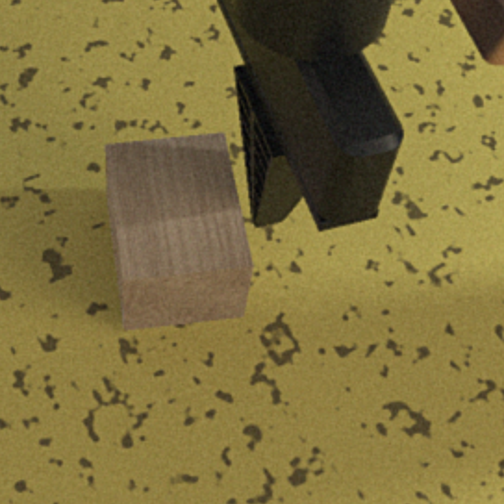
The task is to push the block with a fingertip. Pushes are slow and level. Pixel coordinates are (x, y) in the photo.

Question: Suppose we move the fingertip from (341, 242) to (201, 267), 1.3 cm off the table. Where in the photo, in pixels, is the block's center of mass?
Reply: (174, 230)

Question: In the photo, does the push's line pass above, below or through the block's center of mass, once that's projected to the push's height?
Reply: Below it

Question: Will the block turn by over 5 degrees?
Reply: Yes
